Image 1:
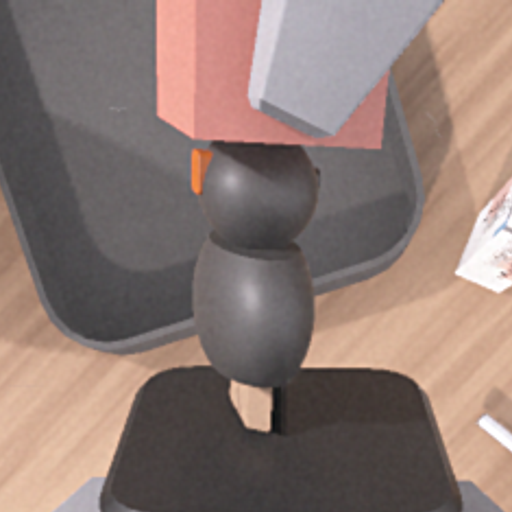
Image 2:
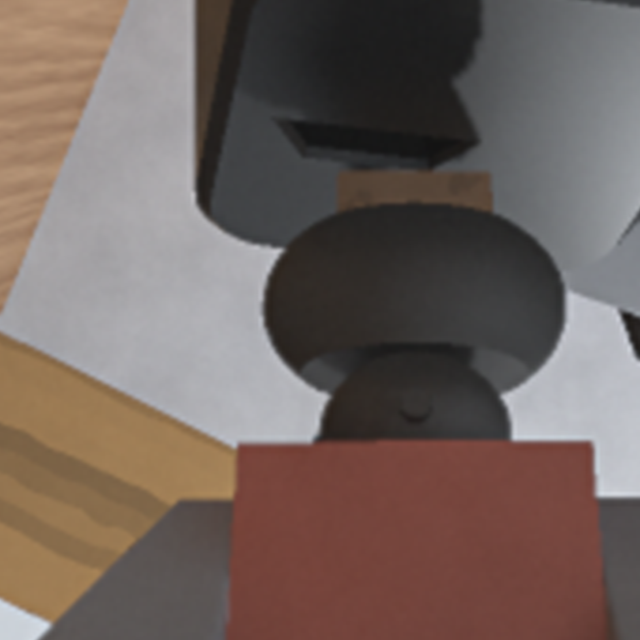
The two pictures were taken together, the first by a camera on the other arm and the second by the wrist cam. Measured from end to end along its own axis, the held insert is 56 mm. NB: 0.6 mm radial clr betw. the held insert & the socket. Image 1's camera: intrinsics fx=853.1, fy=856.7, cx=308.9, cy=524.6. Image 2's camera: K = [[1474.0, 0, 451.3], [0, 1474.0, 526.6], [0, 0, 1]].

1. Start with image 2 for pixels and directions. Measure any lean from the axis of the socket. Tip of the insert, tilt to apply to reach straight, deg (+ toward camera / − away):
4°

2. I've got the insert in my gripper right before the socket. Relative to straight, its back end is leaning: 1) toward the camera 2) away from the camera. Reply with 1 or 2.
1

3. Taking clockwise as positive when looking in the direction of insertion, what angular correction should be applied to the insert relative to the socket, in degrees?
14°

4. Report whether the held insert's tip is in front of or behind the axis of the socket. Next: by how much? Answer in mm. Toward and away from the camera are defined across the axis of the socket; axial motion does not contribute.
3 mm behind

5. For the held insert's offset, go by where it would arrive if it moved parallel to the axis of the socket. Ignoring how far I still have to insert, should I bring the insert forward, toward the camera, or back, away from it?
I should bring it forward.
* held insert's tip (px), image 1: [247, 412]
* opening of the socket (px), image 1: [267, 404]
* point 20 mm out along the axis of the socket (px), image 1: [267, 242]
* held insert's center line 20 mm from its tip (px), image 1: [254, 241]
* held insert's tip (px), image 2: [414, 178]
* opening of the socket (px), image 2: [372, 147]
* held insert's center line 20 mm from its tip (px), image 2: [415, 376]
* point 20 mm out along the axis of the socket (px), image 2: [385, 356]
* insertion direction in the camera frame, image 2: [-0.07, -0.92, 0.38]
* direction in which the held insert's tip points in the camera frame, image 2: [-0.02, -0.89, 0.45]
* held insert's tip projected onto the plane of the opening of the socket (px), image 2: [413, 170]
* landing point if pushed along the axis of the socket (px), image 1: [247, 419]
